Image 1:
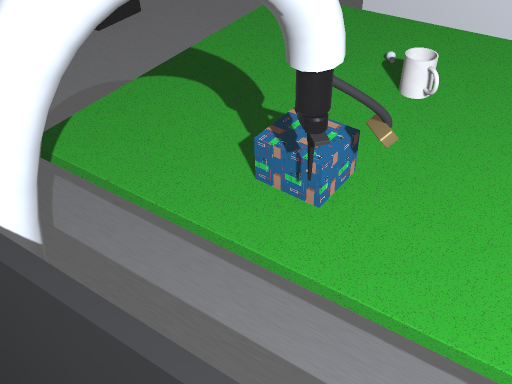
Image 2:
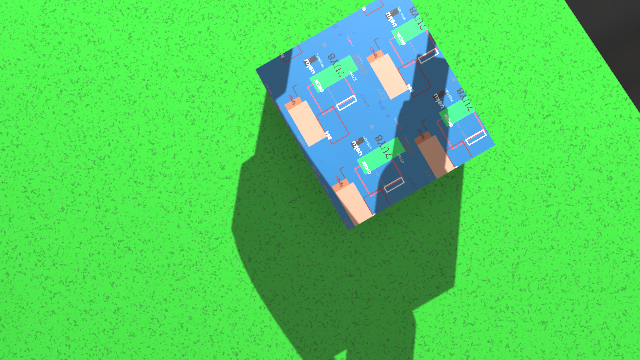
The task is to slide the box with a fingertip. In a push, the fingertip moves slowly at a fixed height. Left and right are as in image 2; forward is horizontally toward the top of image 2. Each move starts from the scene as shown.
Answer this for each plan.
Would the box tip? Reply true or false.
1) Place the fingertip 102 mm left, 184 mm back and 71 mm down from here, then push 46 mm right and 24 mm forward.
false
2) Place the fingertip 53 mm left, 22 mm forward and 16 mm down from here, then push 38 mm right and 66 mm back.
false
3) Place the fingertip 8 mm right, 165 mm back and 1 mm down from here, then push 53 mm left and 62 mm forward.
false
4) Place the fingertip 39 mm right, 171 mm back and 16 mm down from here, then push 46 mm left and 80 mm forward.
false
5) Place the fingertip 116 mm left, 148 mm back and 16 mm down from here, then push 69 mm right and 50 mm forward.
false
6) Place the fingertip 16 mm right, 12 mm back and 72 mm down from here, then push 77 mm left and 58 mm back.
false
